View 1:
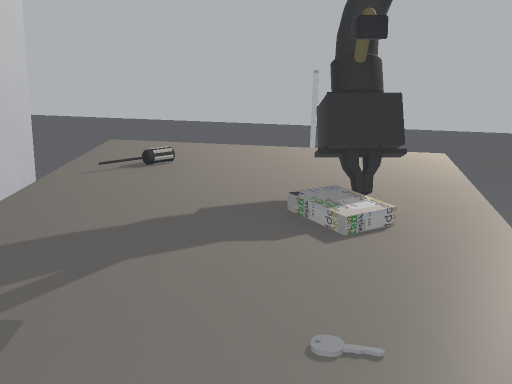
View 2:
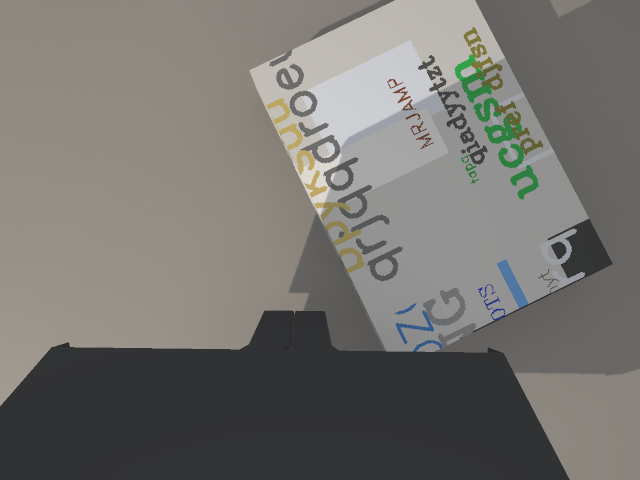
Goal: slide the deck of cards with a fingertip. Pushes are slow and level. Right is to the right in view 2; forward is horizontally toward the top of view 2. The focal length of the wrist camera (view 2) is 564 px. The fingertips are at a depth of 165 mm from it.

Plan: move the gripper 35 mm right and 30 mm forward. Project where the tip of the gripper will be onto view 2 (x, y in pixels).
(412, 240)

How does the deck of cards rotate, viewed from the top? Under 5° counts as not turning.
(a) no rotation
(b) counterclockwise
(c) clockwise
b
